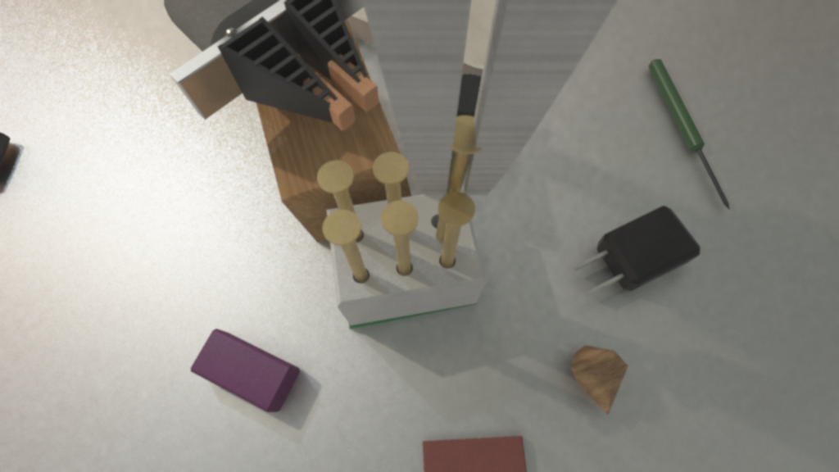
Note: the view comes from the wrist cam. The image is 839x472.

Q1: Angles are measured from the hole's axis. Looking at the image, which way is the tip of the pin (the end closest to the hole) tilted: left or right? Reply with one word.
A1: left

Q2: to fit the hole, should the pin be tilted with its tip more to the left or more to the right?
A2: right

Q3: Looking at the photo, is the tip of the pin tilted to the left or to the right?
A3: To the left.

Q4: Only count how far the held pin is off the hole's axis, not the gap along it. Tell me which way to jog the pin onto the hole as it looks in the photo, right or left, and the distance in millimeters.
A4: Left, 2 millimeters

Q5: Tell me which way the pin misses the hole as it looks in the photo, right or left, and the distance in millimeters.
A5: Right, 2 millimeters

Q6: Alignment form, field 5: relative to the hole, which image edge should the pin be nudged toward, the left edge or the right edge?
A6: Left edge

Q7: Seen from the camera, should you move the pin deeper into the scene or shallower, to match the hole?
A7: Deeper
